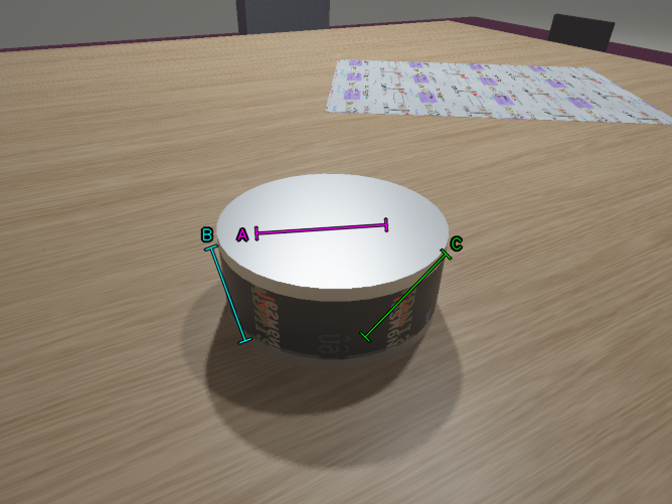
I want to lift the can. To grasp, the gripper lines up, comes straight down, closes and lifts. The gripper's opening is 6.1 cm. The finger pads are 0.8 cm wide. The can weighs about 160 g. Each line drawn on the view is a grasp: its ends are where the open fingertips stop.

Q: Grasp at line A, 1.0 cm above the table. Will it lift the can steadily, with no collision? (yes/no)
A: no
